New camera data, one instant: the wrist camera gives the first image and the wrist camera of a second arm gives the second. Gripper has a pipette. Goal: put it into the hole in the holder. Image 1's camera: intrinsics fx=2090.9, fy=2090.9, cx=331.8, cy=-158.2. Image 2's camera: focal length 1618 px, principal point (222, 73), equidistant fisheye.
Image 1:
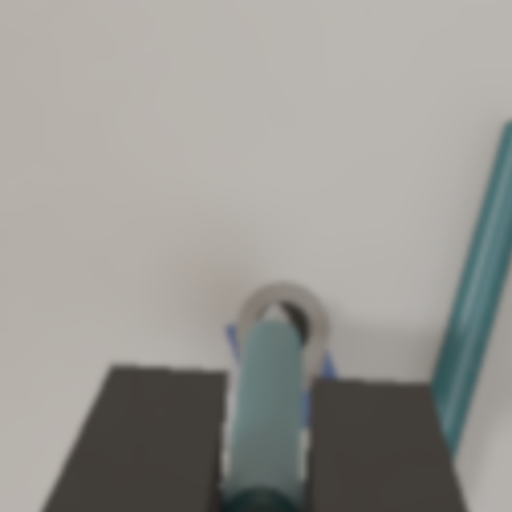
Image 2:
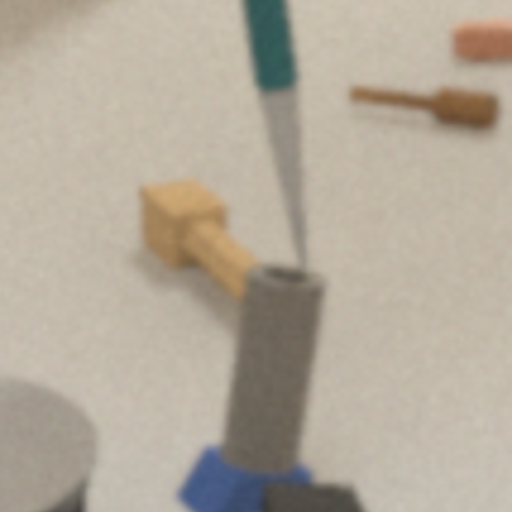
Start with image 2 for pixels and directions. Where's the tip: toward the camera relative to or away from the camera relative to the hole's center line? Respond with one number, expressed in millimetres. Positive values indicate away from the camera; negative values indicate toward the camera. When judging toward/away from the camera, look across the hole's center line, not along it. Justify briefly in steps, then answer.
Tip at (303, 266), hole at (287, 275)
Gap along the axis ≈ 1.4 mm
Pushed straight in, it lands at (302, 275)
Its miss has a component of 2.4 px away from the camera
Scale that way ≈ 1.79 px/mm
Offset = 2.4 / 1.79 = 1.3 mm
Answer: 1.3
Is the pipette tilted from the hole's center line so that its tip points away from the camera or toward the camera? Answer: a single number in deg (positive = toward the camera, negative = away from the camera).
-2
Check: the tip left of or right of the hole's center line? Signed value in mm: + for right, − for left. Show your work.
Tip at (303, 266), hole at (287, 275)
Gap along the axis ≈ 1.4 mm
Pushed straight in, it lands at (302, 275)
Its miss has a component of 15.1 px right
Scale that way ≈ 6.94 px/mm
Offset = 15.1 / 6.94 = 2.2 mm
Answer: 2.2
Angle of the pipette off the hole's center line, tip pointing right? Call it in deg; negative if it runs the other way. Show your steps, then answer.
Tip at (303, 266)
30 mm back along its center line: (273, 62)
If it were straight, that would be at (334, 61)
The difference has a component of 59.9 px left
At about 7.11 px/mm, that's 59.9 / 7.11 = 8.4 mm
Its tail end leans asin(8.4 / 30) = 16° that way, so its tip points right
Answer: 16
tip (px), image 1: (275, 308)
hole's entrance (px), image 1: (283, 329)
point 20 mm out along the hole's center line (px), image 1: (283, 307)
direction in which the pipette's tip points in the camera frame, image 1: [-0.02, 0.06, 1.00]
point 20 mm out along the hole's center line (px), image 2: (307, 139)
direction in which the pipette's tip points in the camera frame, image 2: [0.15, 0.98, 0.16]
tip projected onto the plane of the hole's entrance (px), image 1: (275, 309)
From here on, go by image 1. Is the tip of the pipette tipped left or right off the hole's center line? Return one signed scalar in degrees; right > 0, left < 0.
1
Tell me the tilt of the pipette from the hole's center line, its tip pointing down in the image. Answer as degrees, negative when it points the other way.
-16
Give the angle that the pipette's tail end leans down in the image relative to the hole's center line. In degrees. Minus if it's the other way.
16
